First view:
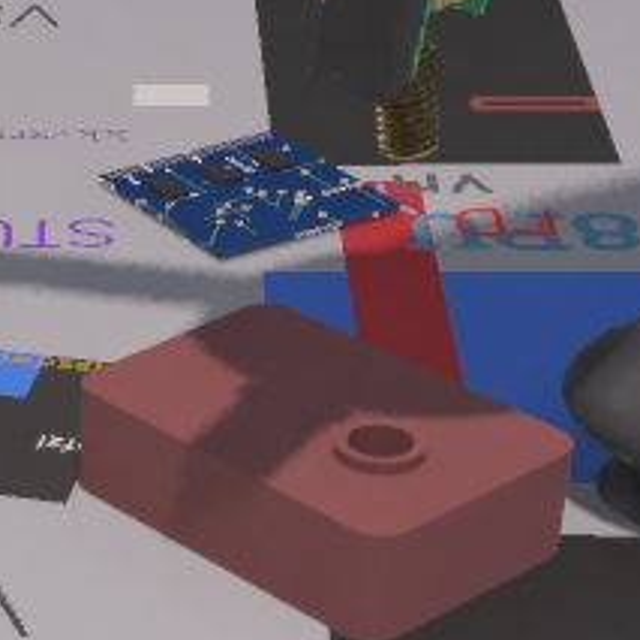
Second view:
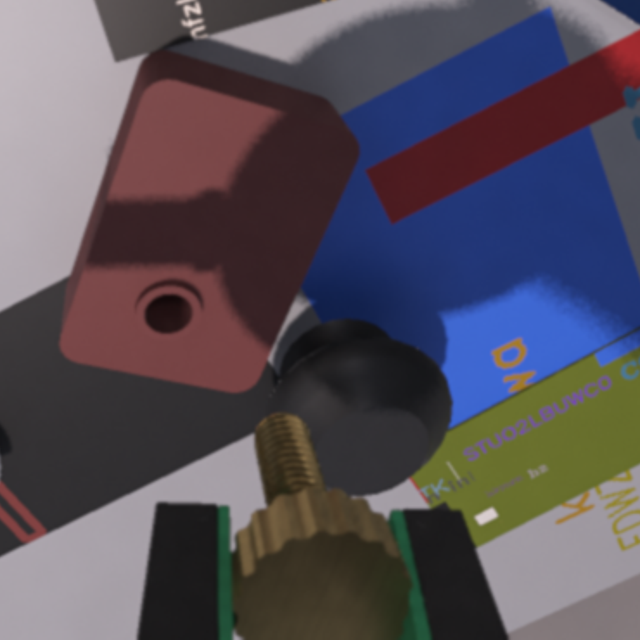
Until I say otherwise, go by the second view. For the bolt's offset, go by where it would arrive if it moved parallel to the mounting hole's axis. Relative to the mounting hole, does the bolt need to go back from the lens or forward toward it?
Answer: Back from the lens, 4.3 mm.

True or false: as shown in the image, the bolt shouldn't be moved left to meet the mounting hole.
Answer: False

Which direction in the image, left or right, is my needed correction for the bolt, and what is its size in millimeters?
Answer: Left, 17.9 mm

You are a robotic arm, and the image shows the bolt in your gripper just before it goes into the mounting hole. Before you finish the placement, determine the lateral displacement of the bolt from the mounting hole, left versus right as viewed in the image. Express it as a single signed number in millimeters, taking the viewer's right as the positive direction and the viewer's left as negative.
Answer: +17.9 mm

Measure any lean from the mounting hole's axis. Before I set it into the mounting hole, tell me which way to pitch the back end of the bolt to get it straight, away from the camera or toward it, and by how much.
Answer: Away from the camera by 9°

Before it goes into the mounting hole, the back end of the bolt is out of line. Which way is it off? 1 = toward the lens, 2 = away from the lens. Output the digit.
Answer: 1

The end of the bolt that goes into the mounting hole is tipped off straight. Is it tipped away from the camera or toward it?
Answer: away
